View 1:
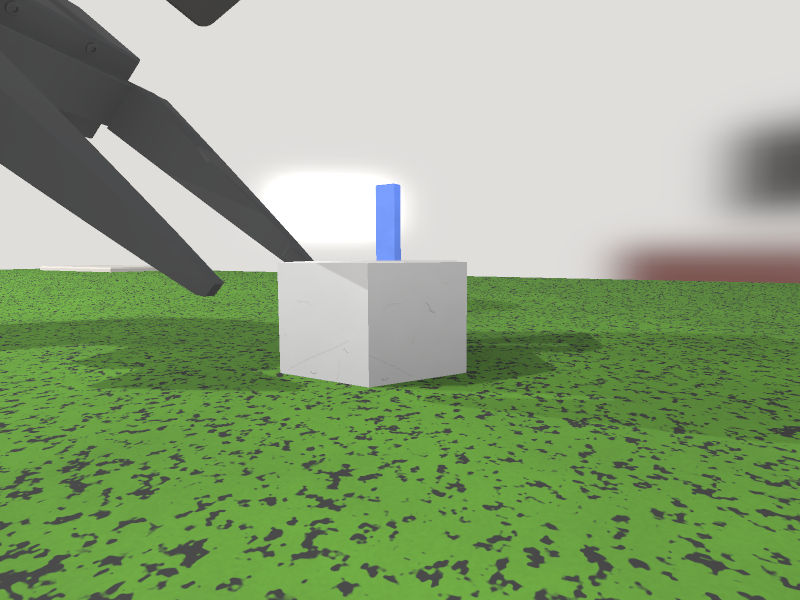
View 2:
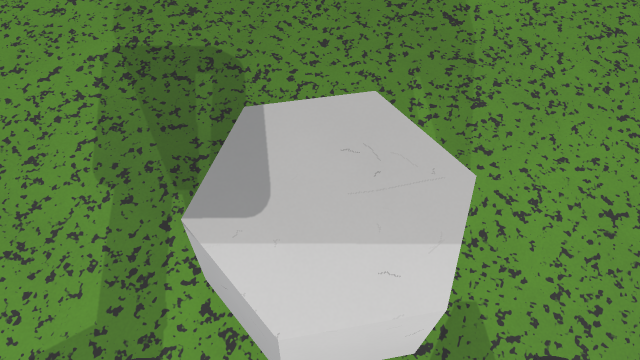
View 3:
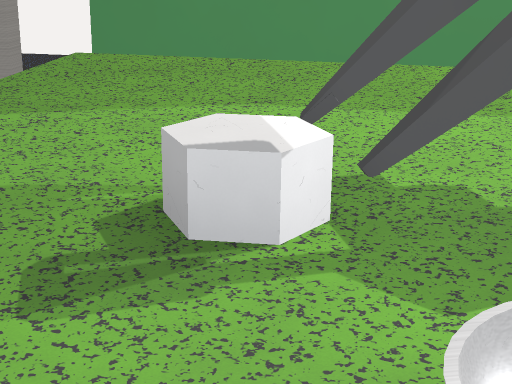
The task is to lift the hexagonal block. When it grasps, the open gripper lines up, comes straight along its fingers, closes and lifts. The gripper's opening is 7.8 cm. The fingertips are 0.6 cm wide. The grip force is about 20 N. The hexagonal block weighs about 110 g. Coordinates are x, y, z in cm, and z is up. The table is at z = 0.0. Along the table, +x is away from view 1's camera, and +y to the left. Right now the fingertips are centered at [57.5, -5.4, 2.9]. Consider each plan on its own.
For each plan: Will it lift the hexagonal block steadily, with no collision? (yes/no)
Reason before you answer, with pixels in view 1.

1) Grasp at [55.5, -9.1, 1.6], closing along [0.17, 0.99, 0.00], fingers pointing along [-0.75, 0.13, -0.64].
Open fingertips: [263, 321] and [491, 325]
Their height above the table: 1.6 cm
Way in: clear.
The fingers overlap it by 3.5 cm from their tips.
Width at the pads: 6.4 cm
Once gripped, the pads press on it head-on.
Weight: about 110 g
Center of mass: [375, 311]
The pads can hold that.
Answer: yes

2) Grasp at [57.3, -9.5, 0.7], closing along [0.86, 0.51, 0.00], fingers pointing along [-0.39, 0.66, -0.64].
Open fingertips: [345, 327] and [450, 360]
Their height above the table: 0.7 cm
Way in: clear.
The fingers overlap it by 4.1 cm from their tips.
Width at the pads: 6.1 cm
Once gripped, the pads press on it head-on.
Weight: about 110 g
Center of mass: [375, 311]
The pads can hold that.
Answer: yes

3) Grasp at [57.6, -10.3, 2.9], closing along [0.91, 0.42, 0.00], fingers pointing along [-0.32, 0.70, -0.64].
Open fingertips: [369, 276] and [464, 286]
Their height above the table: 2.9 cm
Way in: clear.
The fingers overlap it by 1.4 cm from their tips.
Width at the pads: 6.1 cm
Once gripped, the pads press on it head-on.
Weight: about 110 g
Center of mass: [375, 311]
The pads can hold that.
Answer: yes

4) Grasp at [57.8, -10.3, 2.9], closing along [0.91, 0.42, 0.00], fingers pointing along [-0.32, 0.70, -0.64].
Open fingertips: [371, 277] and [465, 288]
Their height above the table: 2.9 cm
Way in: clear.
The fingers overlap it by 1.6 cm from their tips.
Width at the pads: 6.1 cm
Once gripped, the pads press on it head-on.
Weight: about 110 g
Center of mass: [375, 311]
The pads can hold that.
Answer: yes

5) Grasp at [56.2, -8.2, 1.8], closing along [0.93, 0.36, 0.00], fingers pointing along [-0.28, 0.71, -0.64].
Open fingertips: [323, 305] and [385, 333]
Their height above the table: 1.8 cm
Way in: clear.
The fingers overlap it by 3.3 cm from their tips.
Width at the pads: 6.4 cm
Once gripped, the pads press on it head-on.
Weight: about 110 g
Center of mass: [375, 311]
The pads can hold that.
Answer: yes
